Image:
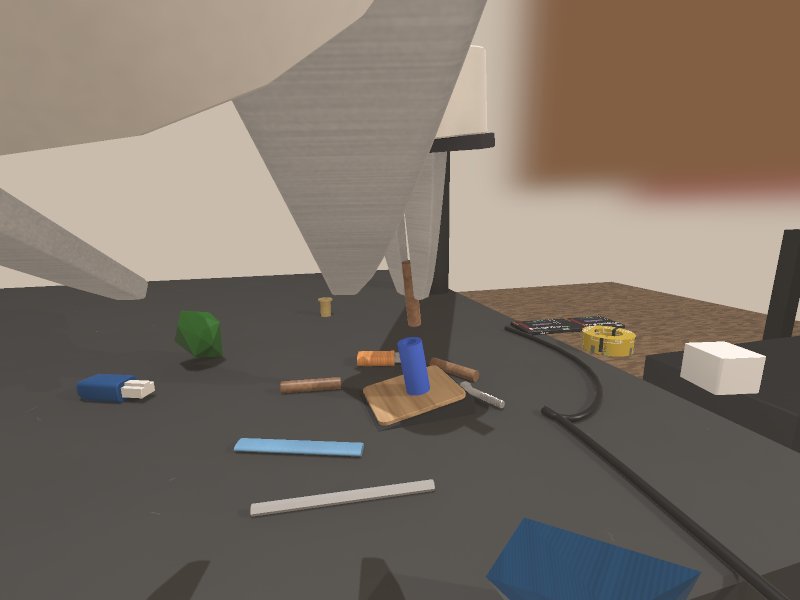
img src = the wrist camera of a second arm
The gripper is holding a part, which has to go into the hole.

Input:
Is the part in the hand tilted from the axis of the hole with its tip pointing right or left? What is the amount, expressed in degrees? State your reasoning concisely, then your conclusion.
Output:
Tip at (414, 323)
30 mm back along its center line: (410, 279)
If it were straight, that would be at (406, 278)
The difference has a component of 3.5 px right
At about 1.64 px/mm, that's 3.5 / 1.64 = 2.1 mm
Its tail end leans asin(2.1 / 30) = 4° that way, so its tip points left
Answer: 4 deg left
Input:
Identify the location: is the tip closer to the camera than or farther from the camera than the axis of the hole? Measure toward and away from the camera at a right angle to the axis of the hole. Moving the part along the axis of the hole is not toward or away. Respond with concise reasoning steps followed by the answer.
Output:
Tip at (414, 323), hole at (409, 341)
Gap along the axis ≈ 9.7 mm
Pushed straight in, it lands at (417, 337)
Its miss has a component of 2.4 px farther from the camera
Scale that way ≈ 0.58 px/mm
Offset = 2.4 / 0.58 = 4.1 mm
Answer: farther
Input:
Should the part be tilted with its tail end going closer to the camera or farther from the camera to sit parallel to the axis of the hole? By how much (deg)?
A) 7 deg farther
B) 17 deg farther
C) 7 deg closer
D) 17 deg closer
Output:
A
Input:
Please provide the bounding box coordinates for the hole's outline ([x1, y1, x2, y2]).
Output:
[402, 339, 416, 344]
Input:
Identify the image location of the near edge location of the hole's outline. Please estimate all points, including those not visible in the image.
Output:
(409, 344)
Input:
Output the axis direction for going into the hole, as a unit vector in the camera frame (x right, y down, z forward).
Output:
[0.18, 0.95, 0.27]
